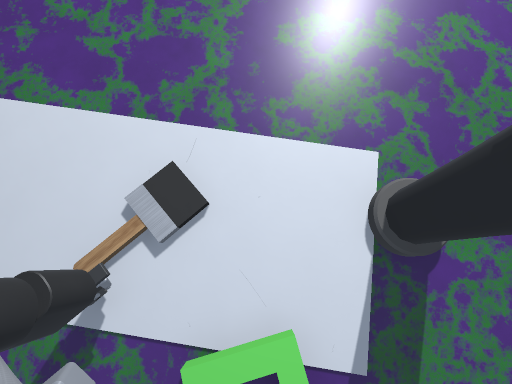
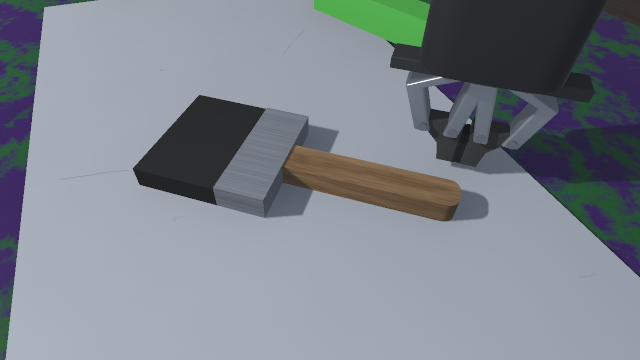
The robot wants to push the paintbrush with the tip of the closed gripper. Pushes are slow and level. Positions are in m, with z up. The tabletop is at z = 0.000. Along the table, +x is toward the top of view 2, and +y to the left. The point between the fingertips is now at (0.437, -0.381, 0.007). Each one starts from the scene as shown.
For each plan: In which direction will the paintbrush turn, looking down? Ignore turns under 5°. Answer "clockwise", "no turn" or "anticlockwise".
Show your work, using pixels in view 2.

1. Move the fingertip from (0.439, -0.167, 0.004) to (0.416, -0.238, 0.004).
Center of mass: (270, 159)
Path: (67, 152) to (187, 184)
Looking along the push, its line passes 0.029 m right of the center of mass.
Pushing on the right turns it counterclockwise.
Answer: anticlockwise

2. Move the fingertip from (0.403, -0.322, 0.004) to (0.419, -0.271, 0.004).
Center of mass: (270, 159)
Path: (352, 205) to (253, 181)
Looking along the push, its line passes 0.017 m left of the center of mass.
Pushing on the left turns it clockwise.
Answer: clockwise

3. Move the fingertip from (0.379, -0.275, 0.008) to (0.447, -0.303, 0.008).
Center of mass: (270, 159)
Path: (251, 240) to (315, 141)
Looking along the push, its line passes 0.018 m right of the center of mass.
Pushing on the right turns it counterclockwise.
Answer: anticlockwise

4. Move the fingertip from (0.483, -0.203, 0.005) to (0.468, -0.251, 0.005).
Center of mass: (270, 159)
Path: (155, 104) to (229, 120)
Looking along the push, its line passes 0.025 m left of the center of mass.
Pushing on the left turns it clockwise.
Answer: clockwise

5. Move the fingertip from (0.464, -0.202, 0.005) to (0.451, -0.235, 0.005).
Center of mass: (270, 159)
Path: (145, 122) to (196, 138)
Looking along the push, its line passes 0.001 m right of the center of mass.
That leaves almost no lever to turn it.
Answer: no turn
